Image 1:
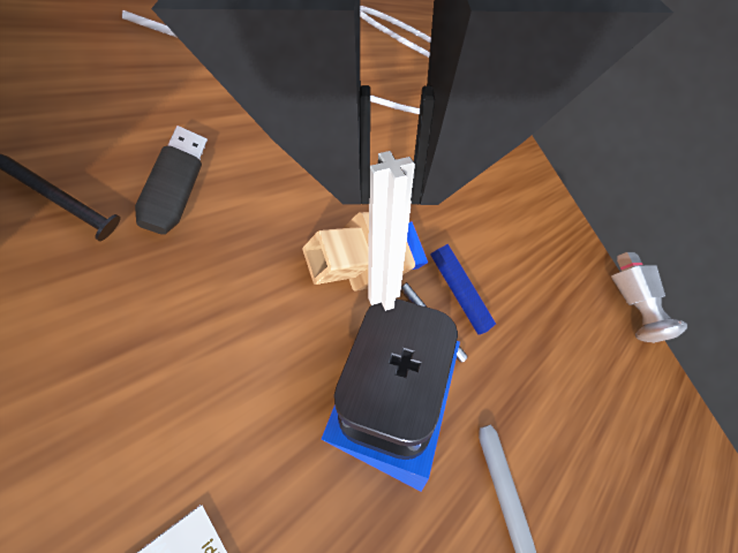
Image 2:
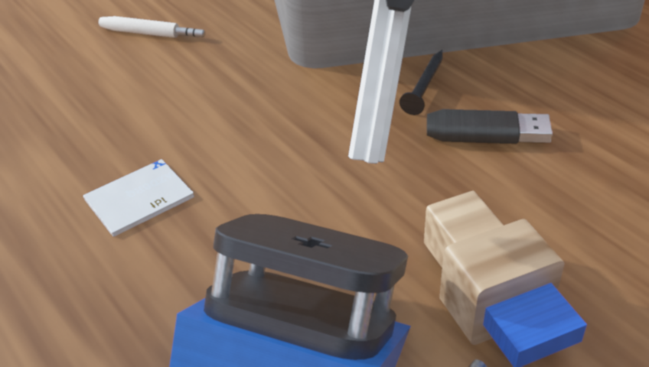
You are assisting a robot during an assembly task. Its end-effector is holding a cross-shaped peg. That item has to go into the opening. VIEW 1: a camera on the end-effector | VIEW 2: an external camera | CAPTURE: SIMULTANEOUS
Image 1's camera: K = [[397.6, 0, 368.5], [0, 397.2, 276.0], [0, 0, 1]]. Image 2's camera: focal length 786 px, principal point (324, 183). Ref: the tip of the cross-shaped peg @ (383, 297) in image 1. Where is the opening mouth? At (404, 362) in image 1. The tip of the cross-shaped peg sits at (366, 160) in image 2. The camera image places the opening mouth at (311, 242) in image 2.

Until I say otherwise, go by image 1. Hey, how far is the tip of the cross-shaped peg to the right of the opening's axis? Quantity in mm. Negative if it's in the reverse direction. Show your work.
Tip at (383, 297), opening at (404, 362)
Gap along the axis ≈ 24.3 mm
Pushed straight in, it lands at (382, 334)
Its miss has a component of 24.9 px to the left
Scale that way ≈ 2.76 px/mm
Offset = 24.9 / 2.76 = 9.0 mm
Final answer: -9.0
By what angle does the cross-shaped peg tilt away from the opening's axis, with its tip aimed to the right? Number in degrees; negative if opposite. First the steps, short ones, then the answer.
Tip at (383, 297)
50 mm back along its center line: (391, 174)
If it were straight, that would be at (389, 172)
The difference has a component of 2.4 px to the right
At about 4.47 px/mm, that's 2.4 / 4.47 = 0.5 mm
Its rear end leans asin(0.5 / 50) = 1° that way, so its tip points to the left
Final answer: -1
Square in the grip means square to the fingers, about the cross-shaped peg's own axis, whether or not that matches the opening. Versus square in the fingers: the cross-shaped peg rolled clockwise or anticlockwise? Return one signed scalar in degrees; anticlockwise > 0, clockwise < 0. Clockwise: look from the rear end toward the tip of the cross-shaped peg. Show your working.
Across its tip, its midline runs from (369, 302) to (397, 293)
Square in the fingers, that would run from (368, 297) to (398, 297)
So it's rolled about 20° anticlockwise
Final answer: +20
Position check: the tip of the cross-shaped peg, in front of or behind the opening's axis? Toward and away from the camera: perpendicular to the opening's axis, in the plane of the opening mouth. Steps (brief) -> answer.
Image 1: tip at (383, 297), opening at (404, 362)
Image 2: tip at (366, 160), opening at (311, 242)
Let g be the gap along the axis, d the offset away from image 1's camera, and s the offset to the right in image 1
s ≈ -9.1 mm
In image 1 it looks 19.2 mm out along the axis: 0.43 g + 0.9 d + 0.07 s = 19.2
In image 2 it looks 25.5 mm out along the axis: 0.97 g - 0.03 d - 0.26 s = 25.5
Solving: g = 24.2 mm, d = 10.5 mm
Final answer: behind
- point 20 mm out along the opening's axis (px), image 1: (408, 335)
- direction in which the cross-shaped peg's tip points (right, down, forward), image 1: [0.00, 0.59, 0.80]
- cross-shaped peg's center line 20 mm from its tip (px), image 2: (378, 90)
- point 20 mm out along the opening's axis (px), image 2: (323, 172)
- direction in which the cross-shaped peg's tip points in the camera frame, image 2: [-0.16, 0.97, 0.20]
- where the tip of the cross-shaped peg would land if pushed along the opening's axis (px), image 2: (351, 241)
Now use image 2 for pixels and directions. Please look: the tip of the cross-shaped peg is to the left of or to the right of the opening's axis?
right
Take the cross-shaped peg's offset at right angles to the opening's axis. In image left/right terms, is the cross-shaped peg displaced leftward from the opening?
No
